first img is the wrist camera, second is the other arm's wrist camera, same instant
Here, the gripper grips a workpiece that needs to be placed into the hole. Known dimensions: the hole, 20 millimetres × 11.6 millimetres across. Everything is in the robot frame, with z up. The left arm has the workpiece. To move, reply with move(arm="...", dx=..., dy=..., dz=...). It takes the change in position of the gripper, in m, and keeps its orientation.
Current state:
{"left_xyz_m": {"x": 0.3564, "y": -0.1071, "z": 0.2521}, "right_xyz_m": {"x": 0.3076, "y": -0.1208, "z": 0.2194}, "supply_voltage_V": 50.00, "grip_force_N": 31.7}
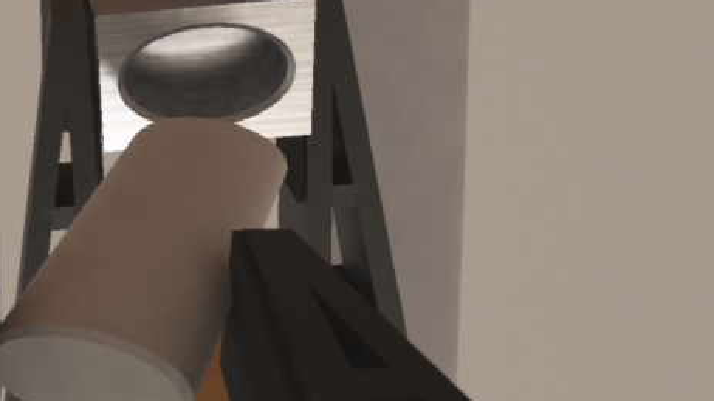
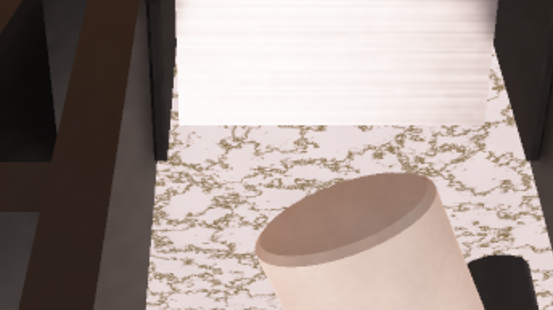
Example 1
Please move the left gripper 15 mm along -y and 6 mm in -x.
move(arm="left", dx=-0.0060, dy=-0.0150, dz=0.0000)
